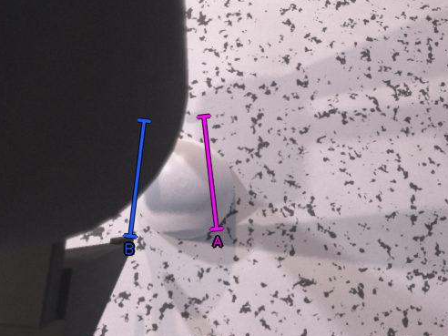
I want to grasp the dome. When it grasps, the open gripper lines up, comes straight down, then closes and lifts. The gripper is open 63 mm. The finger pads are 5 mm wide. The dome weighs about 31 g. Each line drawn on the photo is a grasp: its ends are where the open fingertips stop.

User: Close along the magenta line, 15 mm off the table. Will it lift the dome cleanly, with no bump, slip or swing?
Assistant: No
